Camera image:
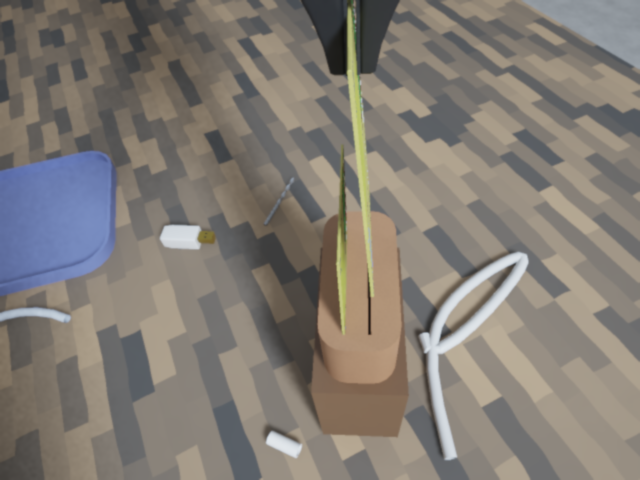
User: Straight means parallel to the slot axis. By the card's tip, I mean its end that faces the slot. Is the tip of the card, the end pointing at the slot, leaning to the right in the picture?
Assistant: Yes
